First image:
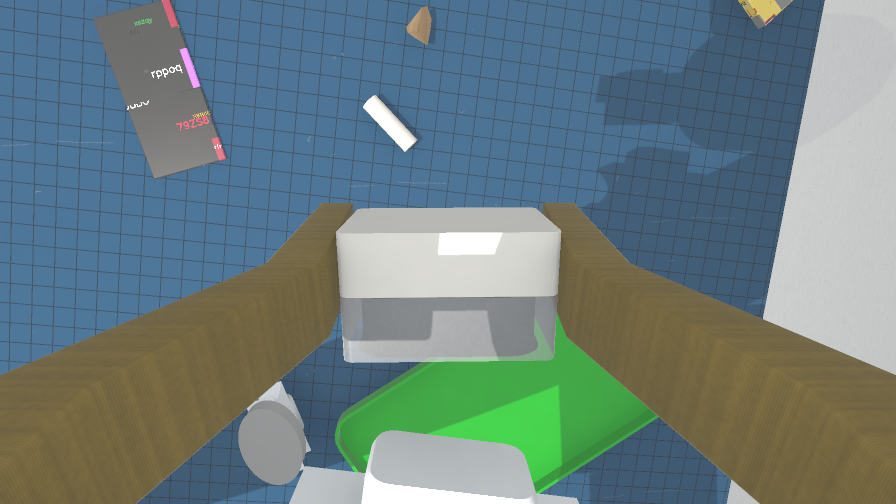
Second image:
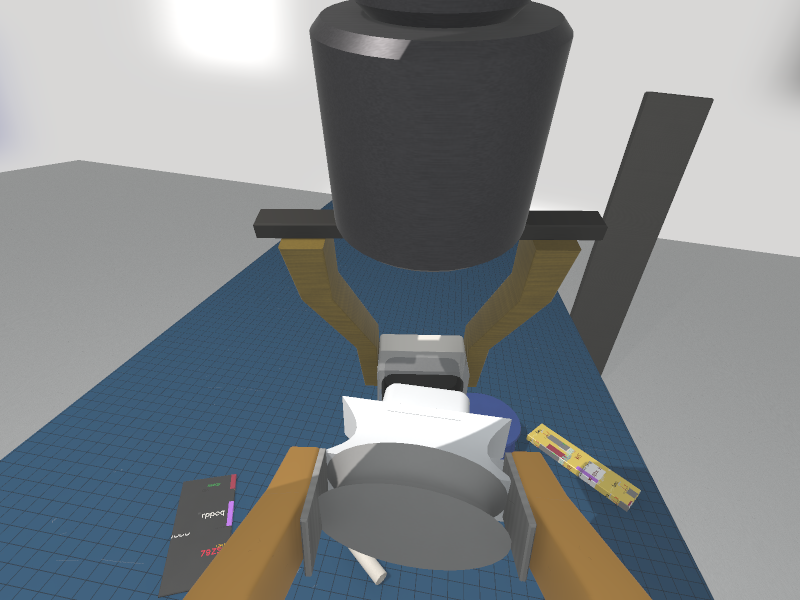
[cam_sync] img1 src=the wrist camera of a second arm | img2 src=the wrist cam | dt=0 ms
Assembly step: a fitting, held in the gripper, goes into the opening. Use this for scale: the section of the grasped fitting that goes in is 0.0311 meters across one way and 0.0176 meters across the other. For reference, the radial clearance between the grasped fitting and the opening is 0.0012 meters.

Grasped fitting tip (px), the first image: x=452, y=462
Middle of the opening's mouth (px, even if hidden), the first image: x=448, y=332
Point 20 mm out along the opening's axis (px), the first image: x=448, y=417
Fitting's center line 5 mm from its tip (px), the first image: x=448, y=485
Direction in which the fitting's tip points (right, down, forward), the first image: [0.15, -0.97, -0.18]
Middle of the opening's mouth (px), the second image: x=422, y=392
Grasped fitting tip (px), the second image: x=426, y=403
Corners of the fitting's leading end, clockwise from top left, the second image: x=388, y=382, x=468, y=392, x=463, y=425, x=387, y=414
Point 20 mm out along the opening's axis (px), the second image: x=423, y=430
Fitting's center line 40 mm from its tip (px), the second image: x=412, y=502
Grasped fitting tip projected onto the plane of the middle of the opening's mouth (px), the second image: x=424, y=367
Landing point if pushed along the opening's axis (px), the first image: x=452, y=367
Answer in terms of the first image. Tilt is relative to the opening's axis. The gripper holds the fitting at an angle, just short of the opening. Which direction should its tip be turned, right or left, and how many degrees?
Left, 8.6 degrees
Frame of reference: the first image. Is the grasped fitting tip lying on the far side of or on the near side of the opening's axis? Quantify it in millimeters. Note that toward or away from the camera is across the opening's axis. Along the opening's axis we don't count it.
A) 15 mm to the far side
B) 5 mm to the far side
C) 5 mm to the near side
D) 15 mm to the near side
D
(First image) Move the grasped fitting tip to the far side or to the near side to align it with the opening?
Far side
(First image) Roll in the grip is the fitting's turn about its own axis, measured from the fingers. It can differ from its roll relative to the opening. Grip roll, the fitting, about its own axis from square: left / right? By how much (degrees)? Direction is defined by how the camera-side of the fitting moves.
Right, 0.3 degrees
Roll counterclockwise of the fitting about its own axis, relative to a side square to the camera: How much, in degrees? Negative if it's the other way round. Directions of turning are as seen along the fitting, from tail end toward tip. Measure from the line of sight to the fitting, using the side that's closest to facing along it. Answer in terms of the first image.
-7.5
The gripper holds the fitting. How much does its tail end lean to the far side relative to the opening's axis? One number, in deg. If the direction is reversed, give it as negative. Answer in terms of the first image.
-4.4
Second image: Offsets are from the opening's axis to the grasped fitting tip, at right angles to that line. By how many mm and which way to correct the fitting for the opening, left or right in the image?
2 mm left
